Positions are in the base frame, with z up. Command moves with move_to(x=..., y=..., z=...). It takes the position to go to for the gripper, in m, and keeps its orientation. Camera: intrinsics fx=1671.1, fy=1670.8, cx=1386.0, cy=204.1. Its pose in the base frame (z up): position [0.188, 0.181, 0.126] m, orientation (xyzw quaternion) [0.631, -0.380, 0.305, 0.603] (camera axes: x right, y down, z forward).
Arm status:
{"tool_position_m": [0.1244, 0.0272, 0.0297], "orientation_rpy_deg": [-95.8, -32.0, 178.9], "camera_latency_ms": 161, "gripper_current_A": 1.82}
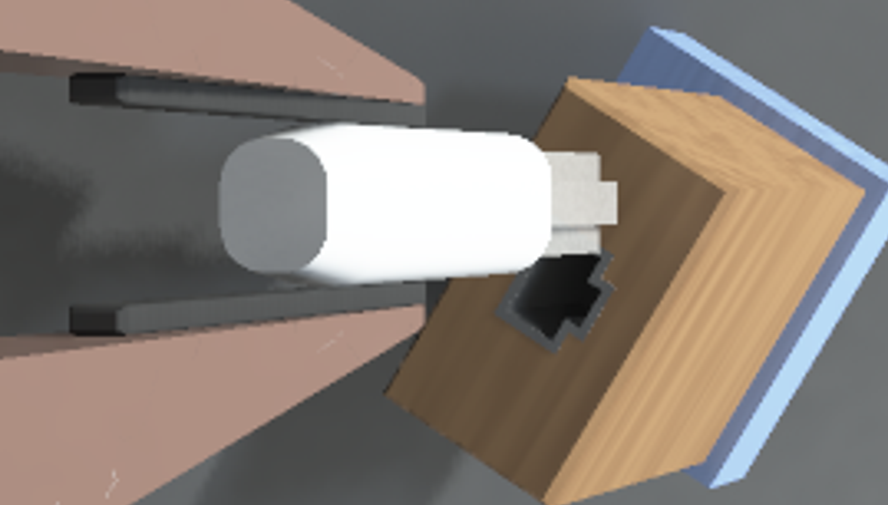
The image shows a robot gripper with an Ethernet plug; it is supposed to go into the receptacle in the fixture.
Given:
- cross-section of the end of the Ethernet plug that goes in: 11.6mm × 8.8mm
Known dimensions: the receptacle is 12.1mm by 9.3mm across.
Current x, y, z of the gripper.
[0.1244, 0.0272, 0.0297]
